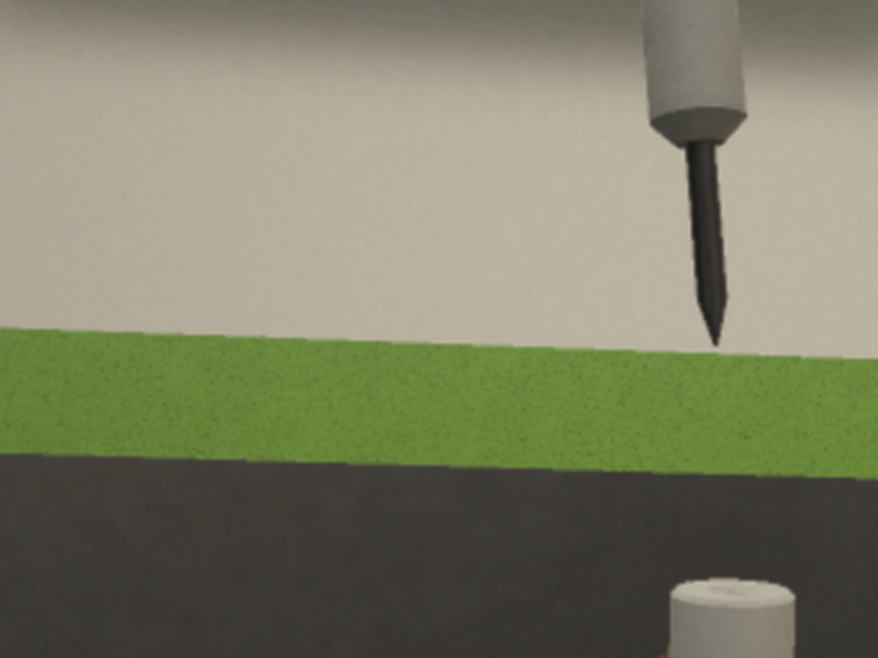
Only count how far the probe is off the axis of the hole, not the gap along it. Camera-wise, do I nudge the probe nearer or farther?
farther

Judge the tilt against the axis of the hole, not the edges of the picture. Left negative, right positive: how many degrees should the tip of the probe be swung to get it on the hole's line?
-6°

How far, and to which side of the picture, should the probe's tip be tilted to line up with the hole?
6° to the left

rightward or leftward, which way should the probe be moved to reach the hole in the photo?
rightward
